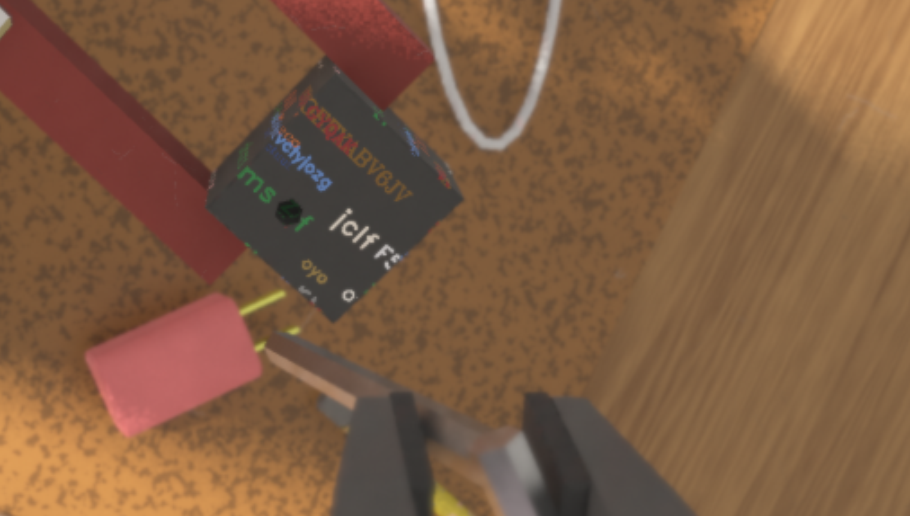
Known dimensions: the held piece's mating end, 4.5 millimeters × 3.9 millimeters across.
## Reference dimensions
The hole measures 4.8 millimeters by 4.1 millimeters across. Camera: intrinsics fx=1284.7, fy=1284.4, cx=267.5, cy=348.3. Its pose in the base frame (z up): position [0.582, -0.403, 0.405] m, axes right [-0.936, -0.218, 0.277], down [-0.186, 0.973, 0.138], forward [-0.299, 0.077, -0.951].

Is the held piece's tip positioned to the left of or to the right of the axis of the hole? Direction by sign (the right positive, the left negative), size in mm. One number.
-1.7

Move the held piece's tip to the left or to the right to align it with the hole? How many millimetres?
right, 1.7 mm

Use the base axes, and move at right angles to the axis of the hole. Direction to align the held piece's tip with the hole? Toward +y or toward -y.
-y

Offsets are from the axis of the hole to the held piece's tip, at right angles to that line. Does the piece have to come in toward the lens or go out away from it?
in

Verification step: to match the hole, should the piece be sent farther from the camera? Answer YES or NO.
NO

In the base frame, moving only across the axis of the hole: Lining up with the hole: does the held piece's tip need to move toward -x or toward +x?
-x

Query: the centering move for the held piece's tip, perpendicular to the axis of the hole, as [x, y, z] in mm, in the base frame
[-0.8, -2.5, 1.0]

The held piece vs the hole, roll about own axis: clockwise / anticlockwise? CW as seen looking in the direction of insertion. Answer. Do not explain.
clockwise

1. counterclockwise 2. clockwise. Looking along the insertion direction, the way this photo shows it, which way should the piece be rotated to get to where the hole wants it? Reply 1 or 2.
1

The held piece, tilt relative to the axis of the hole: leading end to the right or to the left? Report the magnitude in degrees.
left, 14°

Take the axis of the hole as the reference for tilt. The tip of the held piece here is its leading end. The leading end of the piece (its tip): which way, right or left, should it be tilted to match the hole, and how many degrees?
Right, 14°

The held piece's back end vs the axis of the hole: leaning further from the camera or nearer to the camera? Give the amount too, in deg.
nearer, 15°

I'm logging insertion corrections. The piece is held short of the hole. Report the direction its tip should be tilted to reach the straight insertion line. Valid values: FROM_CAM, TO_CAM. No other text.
TO_CAM

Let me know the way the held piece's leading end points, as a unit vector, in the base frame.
[-0.05, 0.00, -1.00]

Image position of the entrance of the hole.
(289, 212)

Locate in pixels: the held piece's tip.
(279, 346)

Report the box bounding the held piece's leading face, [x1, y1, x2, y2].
[263, 331, 295, 361]

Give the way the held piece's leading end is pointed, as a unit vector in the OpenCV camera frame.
[-0.23, -0.13, 0.96]

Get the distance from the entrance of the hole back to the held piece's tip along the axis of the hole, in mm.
52.1 mm

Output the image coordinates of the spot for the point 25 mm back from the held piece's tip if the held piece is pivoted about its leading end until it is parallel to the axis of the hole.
(279, 433)

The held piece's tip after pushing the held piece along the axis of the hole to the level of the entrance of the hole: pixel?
(279, 226)
